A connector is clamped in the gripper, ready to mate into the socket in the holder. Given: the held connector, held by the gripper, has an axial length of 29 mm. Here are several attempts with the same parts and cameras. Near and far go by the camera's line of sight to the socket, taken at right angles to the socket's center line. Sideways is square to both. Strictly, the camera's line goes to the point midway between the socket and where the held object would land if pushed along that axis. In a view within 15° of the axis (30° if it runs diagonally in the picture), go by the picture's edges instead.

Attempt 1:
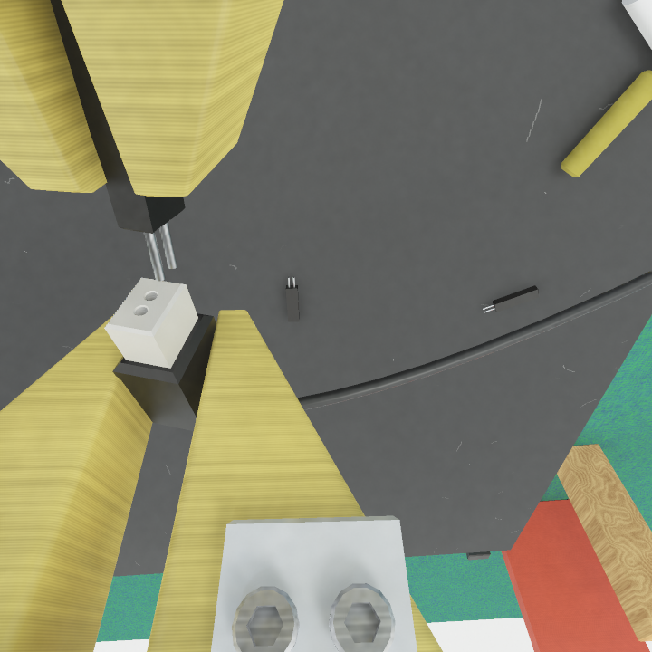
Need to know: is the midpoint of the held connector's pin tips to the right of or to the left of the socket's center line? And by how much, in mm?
right, 3 mm
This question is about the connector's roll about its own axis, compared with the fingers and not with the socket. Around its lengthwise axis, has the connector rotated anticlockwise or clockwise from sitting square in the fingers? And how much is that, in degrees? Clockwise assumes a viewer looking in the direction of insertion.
clockwise, 4°
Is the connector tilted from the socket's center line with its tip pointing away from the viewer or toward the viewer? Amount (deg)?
toward, 9°
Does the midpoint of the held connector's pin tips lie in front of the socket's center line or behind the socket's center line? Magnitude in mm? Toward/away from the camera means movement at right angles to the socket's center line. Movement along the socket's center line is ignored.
in front, 4 mm
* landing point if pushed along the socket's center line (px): (182, 310)

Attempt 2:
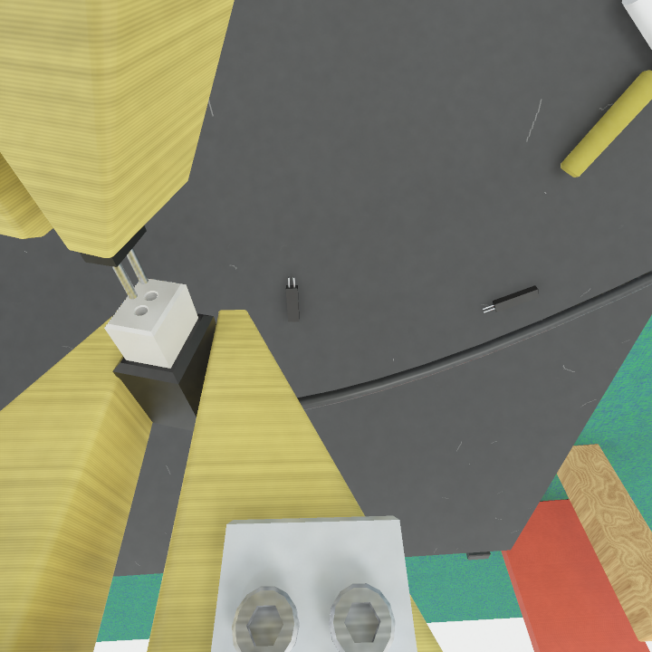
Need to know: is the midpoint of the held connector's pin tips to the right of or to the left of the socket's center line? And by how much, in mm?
0 mm
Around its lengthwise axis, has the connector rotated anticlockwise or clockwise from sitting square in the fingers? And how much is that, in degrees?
anticlockwise, 5°
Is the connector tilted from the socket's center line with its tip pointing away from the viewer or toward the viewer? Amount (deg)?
0°
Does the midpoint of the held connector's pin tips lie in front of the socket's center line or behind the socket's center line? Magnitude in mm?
0 mm
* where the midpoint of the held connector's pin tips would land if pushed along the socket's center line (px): (146, 302)

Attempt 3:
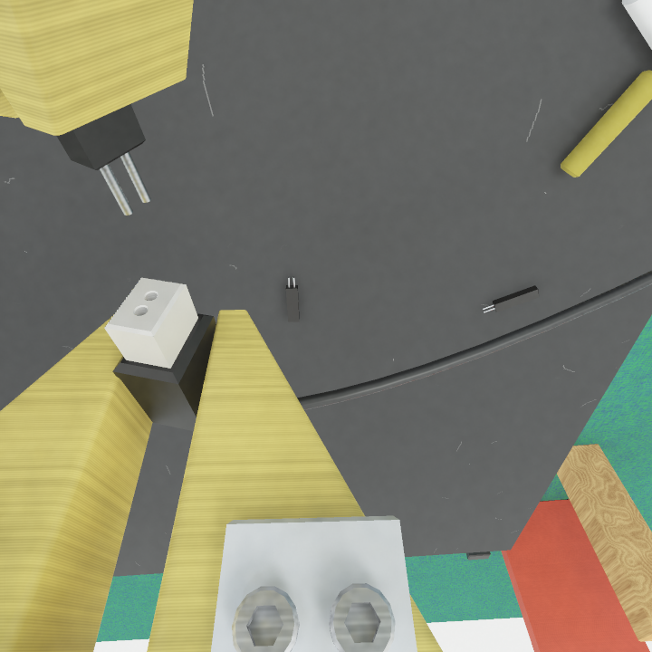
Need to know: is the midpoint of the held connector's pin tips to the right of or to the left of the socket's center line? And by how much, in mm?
right, 4 mm
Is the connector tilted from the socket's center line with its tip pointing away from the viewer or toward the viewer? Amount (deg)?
0°
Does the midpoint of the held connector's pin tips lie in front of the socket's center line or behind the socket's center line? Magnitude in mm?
behind, 3 mm
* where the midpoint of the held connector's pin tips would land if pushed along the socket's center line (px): (167, 278)
